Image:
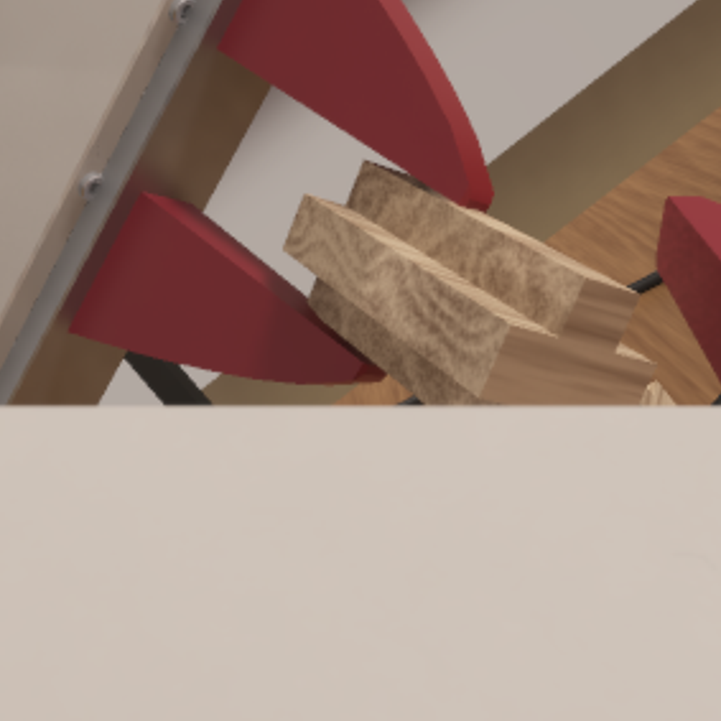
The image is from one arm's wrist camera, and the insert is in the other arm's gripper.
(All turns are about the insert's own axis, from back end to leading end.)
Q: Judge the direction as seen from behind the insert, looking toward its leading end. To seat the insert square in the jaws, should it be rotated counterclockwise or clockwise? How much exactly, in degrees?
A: Counterclockwise, 5°
